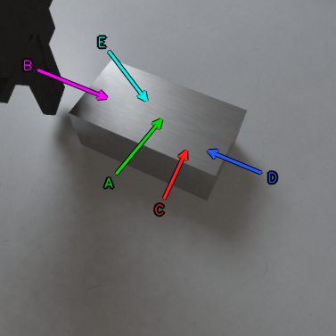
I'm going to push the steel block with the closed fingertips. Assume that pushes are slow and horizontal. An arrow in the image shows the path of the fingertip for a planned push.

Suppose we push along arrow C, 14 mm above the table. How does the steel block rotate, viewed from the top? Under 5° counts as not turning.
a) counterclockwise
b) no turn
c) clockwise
a
